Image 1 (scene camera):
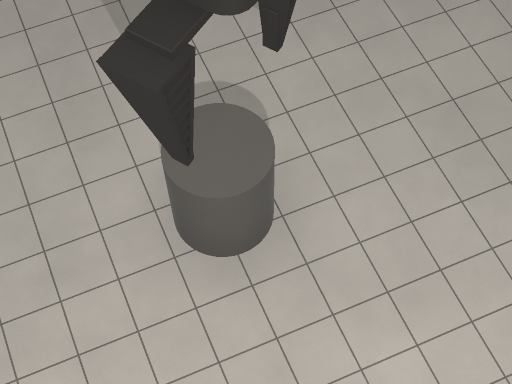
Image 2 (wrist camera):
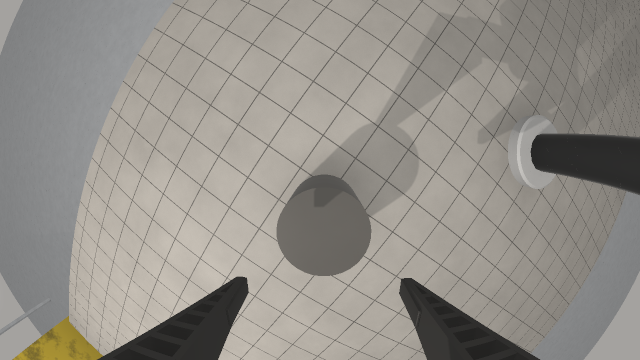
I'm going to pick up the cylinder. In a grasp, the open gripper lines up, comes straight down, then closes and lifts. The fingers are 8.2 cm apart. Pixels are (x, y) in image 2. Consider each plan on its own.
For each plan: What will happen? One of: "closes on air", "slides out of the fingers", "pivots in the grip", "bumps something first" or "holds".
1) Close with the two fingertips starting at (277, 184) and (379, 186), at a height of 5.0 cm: slides out of the fingers
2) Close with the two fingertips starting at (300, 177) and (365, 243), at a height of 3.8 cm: holds
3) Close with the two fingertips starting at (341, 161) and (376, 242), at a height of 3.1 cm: slides out of the fingers
